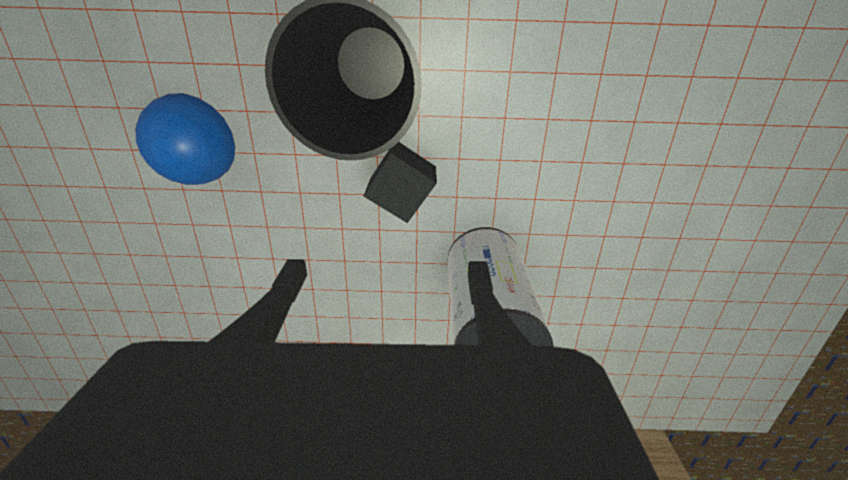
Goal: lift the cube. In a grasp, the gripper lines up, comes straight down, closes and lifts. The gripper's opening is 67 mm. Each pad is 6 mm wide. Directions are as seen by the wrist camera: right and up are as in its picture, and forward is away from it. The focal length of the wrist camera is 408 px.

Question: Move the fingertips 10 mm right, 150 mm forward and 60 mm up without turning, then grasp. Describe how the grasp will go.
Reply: A finger hits the cube on the way in.

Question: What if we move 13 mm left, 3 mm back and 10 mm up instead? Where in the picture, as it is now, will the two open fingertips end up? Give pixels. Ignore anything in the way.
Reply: (273, 242) and (436, 244)

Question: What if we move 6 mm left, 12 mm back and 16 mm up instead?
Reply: (283, 228) and (456, 230)

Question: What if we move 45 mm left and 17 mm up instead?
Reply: (199, 227) and (359, 228)

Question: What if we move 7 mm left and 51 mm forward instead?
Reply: (320, 261) and (444, 262)
